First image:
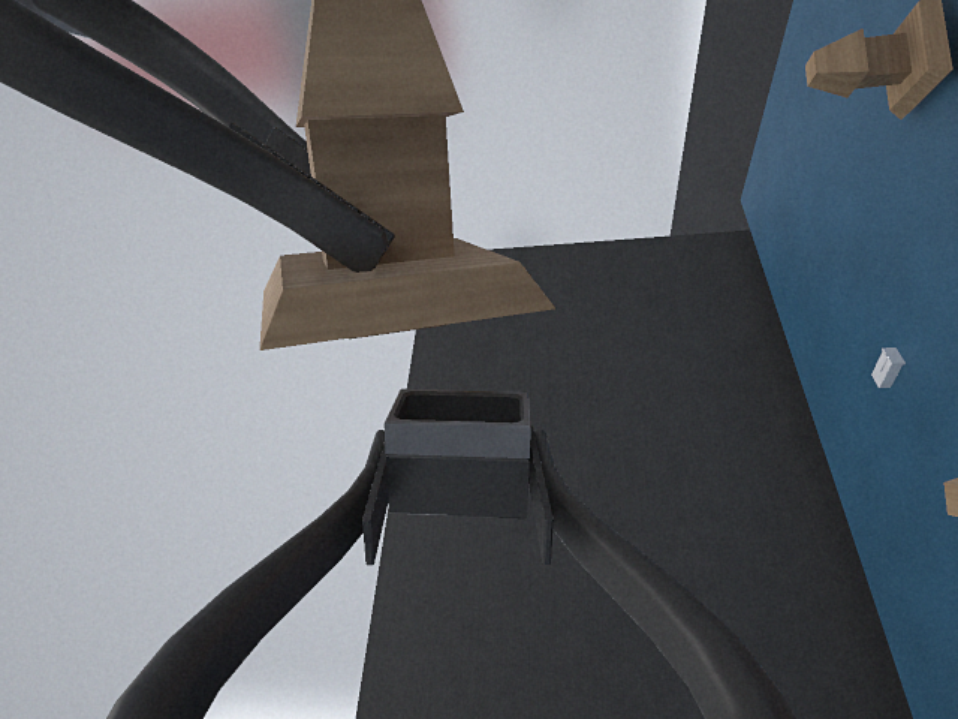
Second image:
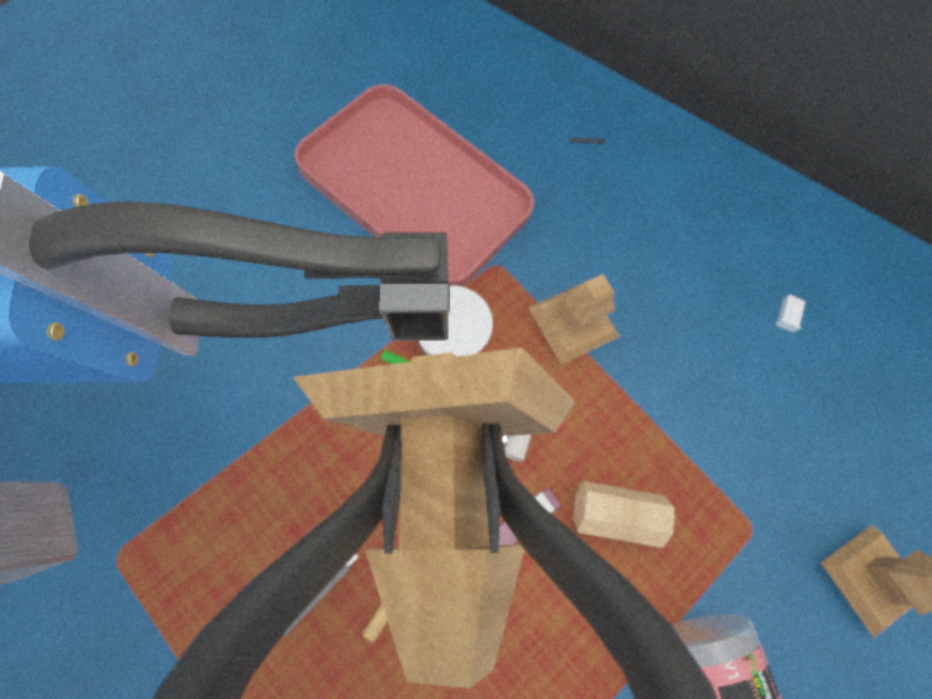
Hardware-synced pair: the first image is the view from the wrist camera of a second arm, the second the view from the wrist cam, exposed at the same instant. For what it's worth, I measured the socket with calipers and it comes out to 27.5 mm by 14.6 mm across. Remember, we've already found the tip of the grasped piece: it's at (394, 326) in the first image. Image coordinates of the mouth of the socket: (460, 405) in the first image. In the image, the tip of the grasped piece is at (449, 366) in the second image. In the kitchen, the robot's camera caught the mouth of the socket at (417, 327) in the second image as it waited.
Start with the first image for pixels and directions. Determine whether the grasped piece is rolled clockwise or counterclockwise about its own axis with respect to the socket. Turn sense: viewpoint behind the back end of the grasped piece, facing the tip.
Counterclockwise

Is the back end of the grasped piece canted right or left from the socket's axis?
Left

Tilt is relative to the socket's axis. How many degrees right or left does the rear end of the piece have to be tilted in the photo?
3° right.

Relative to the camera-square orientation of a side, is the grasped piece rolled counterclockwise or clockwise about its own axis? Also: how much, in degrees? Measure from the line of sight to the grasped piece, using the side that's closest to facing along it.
9° counterclockwise

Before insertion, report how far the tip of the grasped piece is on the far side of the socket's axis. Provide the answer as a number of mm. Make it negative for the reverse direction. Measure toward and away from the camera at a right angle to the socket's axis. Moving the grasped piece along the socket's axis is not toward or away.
12.1

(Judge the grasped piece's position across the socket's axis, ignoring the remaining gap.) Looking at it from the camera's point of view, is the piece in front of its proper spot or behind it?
behind

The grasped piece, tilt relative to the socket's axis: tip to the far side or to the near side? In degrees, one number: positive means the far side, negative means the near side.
-1

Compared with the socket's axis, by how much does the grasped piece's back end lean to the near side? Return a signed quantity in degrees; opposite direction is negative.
-1

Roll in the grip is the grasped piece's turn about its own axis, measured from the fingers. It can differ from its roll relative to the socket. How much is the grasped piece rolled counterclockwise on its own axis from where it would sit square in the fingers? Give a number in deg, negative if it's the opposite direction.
22
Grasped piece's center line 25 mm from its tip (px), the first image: (383, 219)
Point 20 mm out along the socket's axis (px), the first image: (459, 322)
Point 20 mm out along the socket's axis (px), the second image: (416, 392)
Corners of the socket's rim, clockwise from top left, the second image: (387, 313), (440, 313), (442, 339), (397, 339)
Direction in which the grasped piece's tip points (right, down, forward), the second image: [-0.01, -0.95, 0.30]
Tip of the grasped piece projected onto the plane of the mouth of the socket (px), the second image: (448, 309)
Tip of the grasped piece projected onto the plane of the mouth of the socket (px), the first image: (397, 387)

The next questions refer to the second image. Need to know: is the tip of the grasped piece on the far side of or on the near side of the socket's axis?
Near side

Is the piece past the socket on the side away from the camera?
No

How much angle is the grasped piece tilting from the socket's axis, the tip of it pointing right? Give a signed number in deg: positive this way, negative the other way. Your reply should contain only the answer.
0
